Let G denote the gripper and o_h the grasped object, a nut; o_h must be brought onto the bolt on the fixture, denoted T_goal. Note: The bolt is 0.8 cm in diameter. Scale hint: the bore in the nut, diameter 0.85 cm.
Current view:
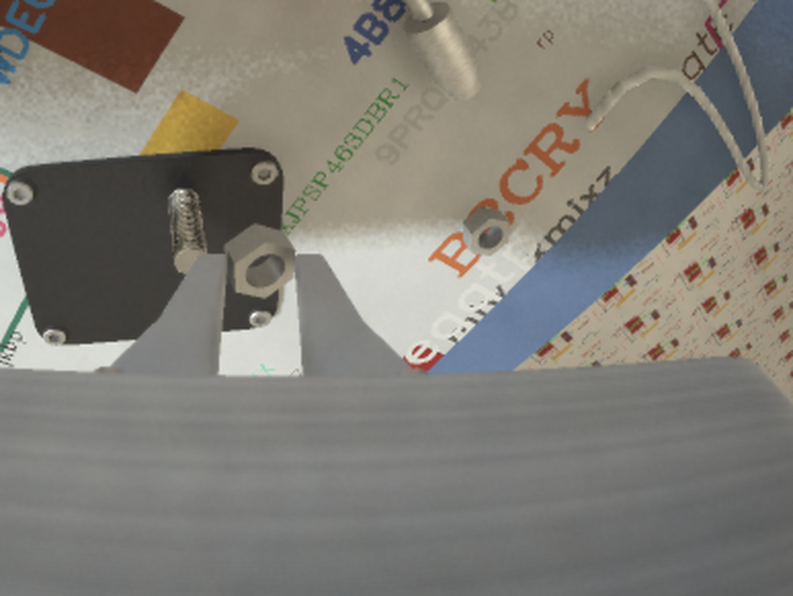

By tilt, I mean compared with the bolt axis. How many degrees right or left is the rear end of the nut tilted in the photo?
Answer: 10° right.

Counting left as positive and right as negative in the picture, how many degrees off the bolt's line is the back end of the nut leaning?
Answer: -10°

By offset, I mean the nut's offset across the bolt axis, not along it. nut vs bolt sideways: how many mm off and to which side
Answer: 13.7 mm, right

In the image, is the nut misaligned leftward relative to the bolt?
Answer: No

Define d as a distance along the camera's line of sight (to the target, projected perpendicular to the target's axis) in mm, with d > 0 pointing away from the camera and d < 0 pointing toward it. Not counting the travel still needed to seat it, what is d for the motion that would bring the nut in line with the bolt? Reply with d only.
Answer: 6.3

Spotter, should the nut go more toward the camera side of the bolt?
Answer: No
